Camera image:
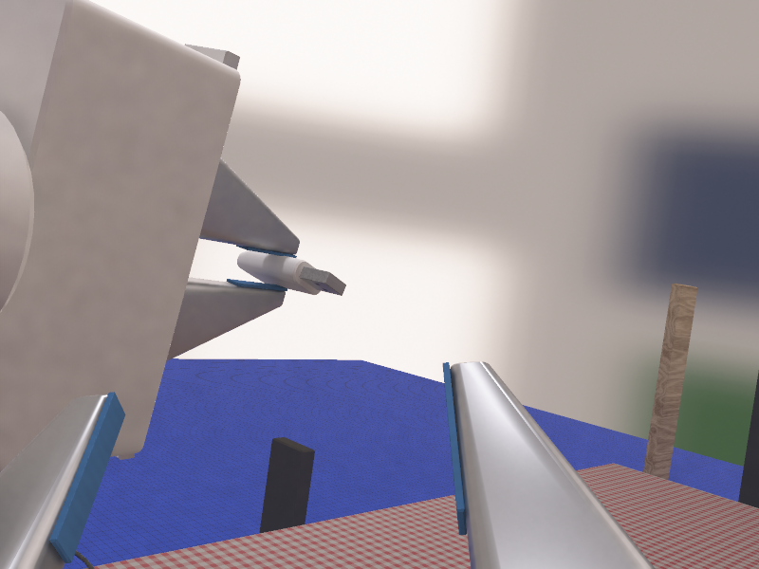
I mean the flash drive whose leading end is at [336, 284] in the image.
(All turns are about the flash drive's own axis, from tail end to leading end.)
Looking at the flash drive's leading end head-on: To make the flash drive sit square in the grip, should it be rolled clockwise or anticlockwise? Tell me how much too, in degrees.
18° anticlockwise
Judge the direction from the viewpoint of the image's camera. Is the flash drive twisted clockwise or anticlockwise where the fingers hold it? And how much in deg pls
18° clockwise
